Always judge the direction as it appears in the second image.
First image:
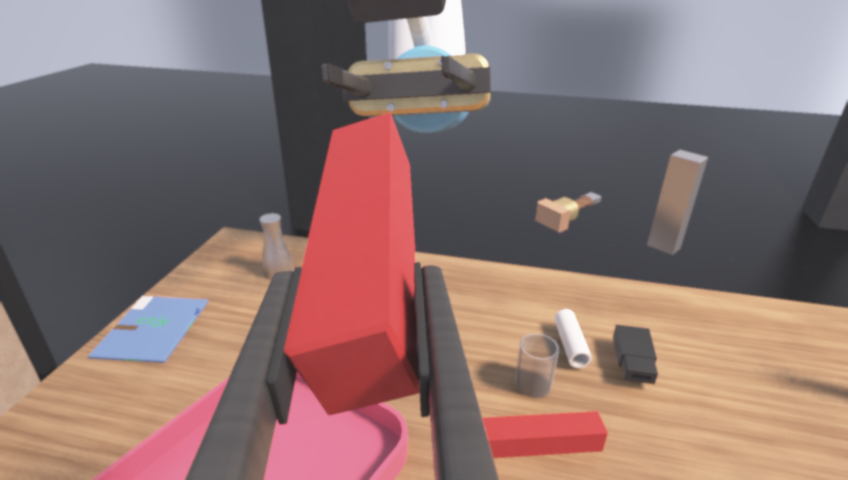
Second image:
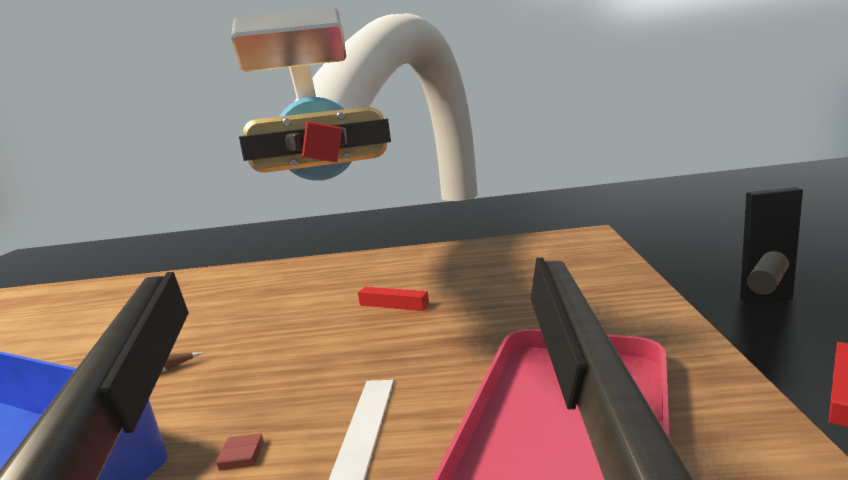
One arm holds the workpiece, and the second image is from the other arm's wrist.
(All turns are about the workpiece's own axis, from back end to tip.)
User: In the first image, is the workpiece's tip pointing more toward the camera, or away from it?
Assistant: away
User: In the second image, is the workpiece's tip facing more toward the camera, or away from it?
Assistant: toward
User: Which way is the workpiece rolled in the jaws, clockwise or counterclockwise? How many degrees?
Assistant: clockwise, 17 degrees
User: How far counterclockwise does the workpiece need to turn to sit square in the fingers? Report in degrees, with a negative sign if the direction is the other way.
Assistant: 17
